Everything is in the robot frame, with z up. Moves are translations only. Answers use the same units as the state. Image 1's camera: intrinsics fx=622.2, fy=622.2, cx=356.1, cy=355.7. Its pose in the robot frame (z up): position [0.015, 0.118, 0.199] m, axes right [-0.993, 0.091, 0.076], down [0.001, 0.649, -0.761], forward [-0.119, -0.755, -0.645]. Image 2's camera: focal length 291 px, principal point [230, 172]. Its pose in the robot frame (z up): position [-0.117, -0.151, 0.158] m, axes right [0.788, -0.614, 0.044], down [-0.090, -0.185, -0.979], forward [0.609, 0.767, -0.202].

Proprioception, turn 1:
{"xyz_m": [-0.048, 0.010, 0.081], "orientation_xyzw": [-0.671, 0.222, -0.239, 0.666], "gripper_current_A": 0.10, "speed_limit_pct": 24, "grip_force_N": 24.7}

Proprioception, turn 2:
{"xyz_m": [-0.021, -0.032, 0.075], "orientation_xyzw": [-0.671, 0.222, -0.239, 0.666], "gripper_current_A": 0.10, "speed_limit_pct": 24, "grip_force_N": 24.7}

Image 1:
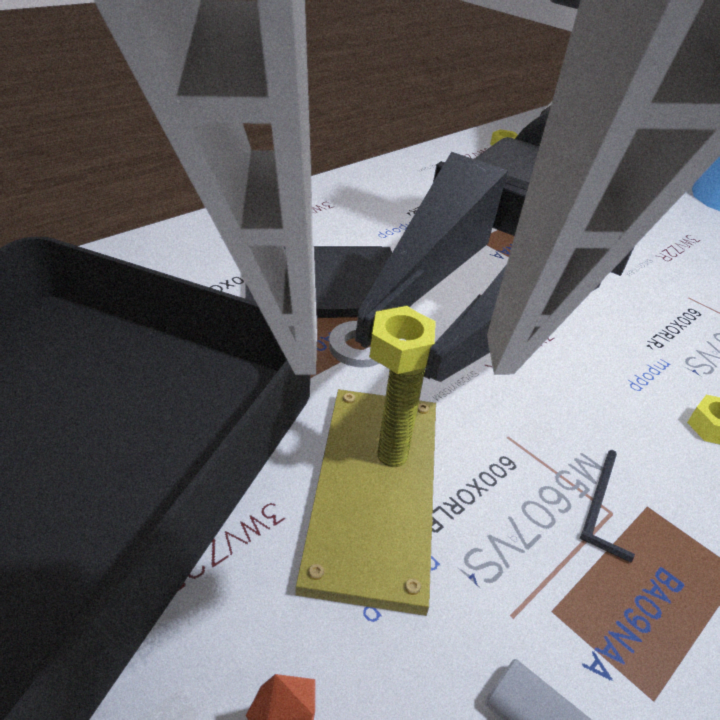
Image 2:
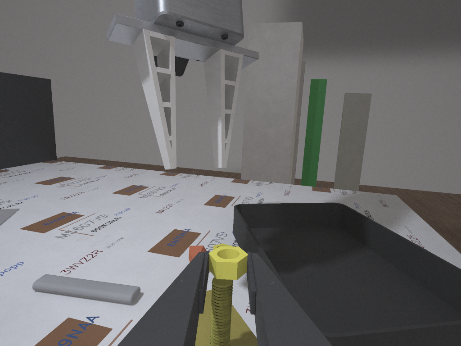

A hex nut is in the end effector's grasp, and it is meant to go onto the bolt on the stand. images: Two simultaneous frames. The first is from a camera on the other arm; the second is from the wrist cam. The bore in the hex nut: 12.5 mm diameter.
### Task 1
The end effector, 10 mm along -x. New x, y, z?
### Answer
[-0.031, -0.032, 0.075]
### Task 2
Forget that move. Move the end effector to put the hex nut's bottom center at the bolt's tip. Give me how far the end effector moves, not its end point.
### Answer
[-0.003, 0.001, -0.005]
